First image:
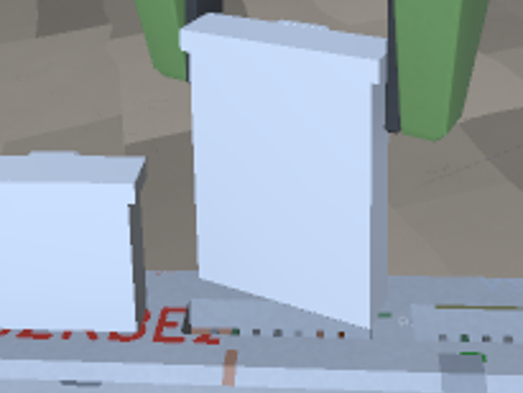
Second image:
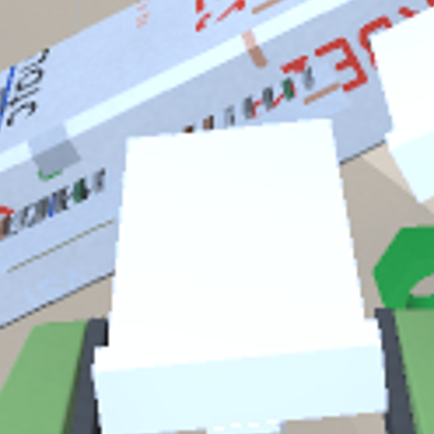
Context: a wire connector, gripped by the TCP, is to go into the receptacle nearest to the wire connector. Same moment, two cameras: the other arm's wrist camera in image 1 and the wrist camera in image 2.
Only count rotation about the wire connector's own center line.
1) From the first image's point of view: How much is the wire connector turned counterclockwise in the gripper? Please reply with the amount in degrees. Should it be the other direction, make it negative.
3

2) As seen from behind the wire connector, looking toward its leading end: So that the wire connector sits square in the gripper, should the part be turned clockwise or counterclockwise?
clockwise

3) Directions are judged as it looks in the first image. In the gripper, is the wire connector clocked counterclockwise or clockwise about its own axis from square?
counterclockwise
